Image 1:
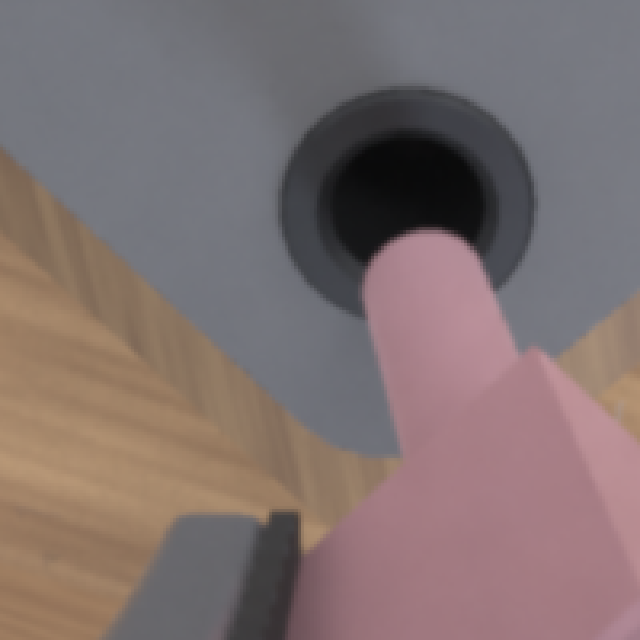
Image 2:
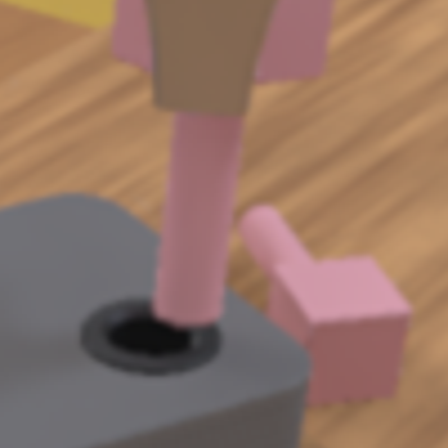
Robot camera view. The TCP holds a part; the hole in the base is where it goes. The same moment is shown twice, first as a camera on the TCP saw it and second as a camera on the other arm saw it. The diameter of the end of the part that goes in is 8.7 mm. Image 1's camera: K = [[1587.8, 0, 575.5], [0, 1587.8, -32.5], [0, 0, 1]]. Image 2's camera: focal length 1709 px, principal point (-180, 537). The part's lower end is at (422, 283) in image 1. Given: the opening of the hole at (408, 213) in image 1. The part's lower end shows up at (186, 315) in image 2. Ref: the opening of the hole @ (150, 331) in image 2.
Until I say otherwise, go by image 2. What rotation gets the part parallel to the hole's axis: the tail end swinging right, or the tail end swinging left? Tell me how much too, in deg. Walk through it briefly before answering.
Leading end at (186, 315)
20 mm back along its center line: (203, 166)
If it were straight, that would be at (200, 175)
The difference has a component of 2.2 px right
At about 8.17 px/mm, that's 2.2 / 8.17 = 0.3 mm
Its tail end leans asin(0.3 / 20) = 1° that way, so its leading end points left
So: 1 degree left
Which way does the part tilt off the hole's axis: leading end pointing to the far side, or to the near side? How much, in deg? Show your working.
If it were straight, the part would be seen about 60° from end-on
It's seen about 69° from end-on
Its tail end leans 69 - 60 = 9° to the far side, so its leading end points to the near side
So: 9 degrees to the near side
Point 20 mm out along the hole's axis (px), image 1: (403, 354)
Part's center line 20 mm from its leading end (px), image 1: (473, 435)
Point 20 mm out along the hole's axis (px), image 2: (162, 193)
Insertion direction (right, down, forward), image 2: [0.04, 0.79, 0.61]
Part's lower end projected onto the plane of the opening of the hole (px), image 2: (185, 331)
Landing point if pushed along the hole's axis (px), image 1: (422, 267)
